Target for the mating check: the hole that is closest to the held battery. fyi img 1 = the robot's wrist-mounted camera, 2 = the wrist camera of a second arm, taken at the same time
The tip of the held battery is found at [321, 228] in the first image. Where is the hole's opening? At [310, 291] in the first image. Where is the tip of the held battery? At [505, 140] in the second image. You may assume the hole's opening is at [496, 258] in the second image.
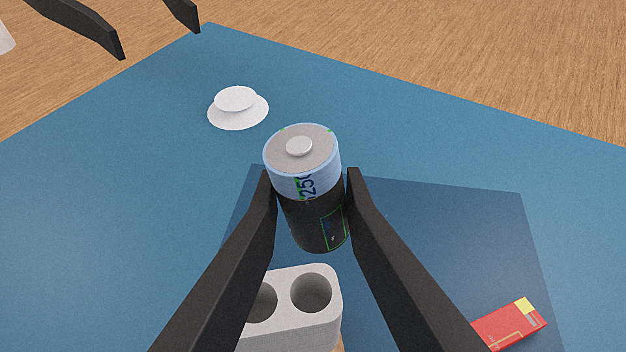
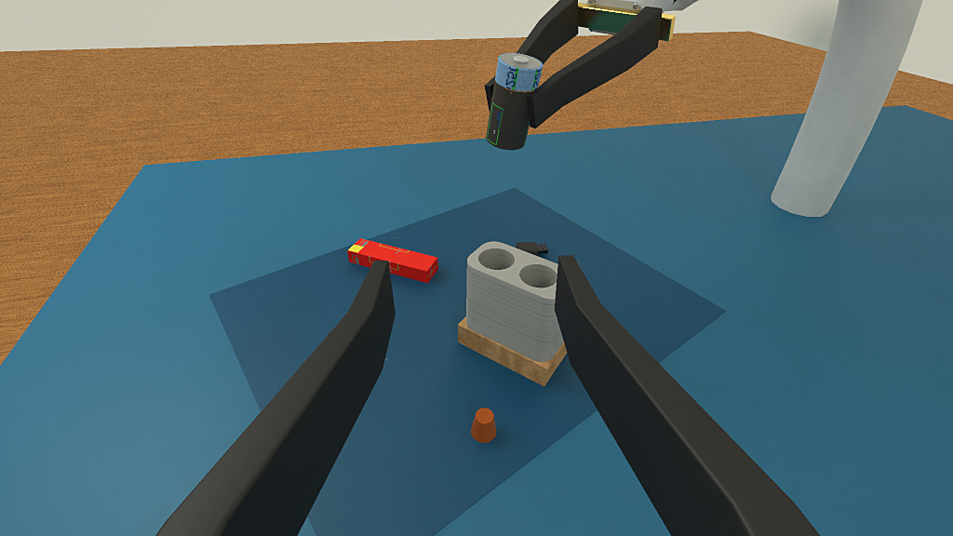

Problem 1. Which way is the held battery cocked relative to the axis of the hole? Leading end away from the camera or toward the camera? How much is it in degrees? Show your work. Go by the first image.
If it were straight, the held battery would be seen about 33° from end-on
It's seen about 34° from end-on
Its top leans 34 - 33 = 1° away from the camera, so its leading end points toward the camera
Answer: Toward, 1°
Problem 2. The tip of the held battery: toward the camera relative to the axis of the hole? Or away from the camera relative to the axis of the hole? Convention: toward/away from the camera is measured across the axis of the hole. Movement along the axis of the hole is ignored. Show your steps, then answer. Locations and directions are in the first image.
The first image: leading end at [321, 228], hole at [310, 291]
The second image: leading end at [505, 140], hole at [496, 258]
Let g be the gap along the axis, d the offset away from the first image's camera, and s the offset to the right in the first image
s ≈ 6.0 mm
In the first image it looks 26.6 mm out along the axis: 0.4 g + 0.92 d - 0.03 s = 26.6
In the second image it looks 77.1 mm out along the axis: 0.81 g - 0.46 d + 0.36 s = 77.1
Solving: g = 87.5 mm, d = -8.9 mm
Answer: Toward
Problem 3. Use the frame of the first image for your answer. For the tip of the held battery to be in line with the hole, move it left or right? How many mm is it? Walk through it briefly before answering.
Leading end at [321, 228], hole at [310, 291]
Gap along the axis ≈ 87.6 mm
Pushed straight in, it lands at [320, 305]
Its miss has a component of 9.4 px right
Scale that way ≈ 1.58 px/mm
Offset = 9.4 / 1.58 = 5.9 mm
Answer: Left, 5.9 mm
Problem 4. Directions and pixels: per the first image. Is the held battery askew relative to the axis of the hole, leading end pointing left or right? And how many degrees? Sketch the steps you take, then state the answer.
Leading end at [321, 228]
50 mm back along its center line: [299, 147]
If it were straight, that would be at [321, 145]
The difference has a component of 22.1 px left
At about 2.97 px/mm, that's 22.1 / 2.97 = 7.4 mm
Its top leans asin(7.4 / 50) = 9° that way, so its leading end points right
Answer: Right, 9°
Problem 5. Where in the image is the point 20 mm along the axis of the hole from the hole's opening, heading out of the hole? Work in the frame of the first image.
[310, 278]
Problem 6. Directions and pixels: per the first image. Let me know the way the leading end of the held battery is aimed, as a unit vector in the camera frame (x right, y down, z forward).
[0.16, 0.65, 0.74]
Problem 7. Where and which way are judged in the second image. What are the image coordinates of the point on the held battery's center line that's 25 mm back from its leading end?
[512, 103]
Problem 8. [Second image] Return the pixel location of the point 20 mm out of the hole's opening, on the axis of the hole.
[497, 236]
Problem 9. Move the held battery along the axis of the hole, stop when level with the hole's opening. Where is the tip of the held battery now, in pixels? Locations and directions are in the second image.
[498, 250]
